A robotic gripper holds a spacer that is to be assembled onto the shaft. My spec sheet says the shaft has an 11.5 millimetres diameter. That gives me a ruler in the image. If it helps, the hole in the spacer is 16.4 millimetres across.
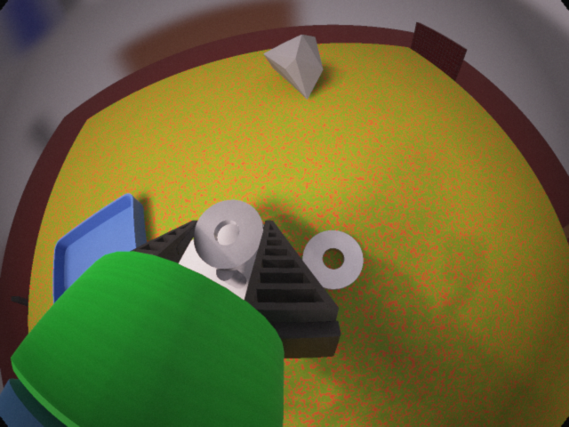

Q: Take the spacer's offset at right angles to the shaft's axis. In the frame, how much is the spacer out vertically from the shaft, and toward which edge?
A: 23 mm, toward the top edge
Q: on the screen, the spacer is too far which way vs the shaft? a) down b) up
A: b
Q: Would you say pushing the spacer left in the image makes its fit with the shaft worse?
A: No
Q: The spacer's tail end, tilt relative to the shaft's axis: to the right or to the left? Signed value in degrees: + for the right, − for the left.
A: -0.1
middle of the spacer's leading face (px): [229, 236]
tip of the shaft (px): [224, 271]
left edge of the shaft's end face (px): [215, 271]
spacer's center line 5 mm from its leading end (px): [227, 233]
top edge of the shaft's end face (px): [225, 262]
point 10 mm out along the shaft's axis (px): [218, 267]
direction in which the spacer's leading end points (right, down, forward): [0.08, 0.45, 0.89]
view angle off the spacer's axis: 27.9 degrees
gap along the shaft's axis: 1 mm
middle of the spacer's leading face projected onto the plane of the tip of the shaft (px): [229, 236]
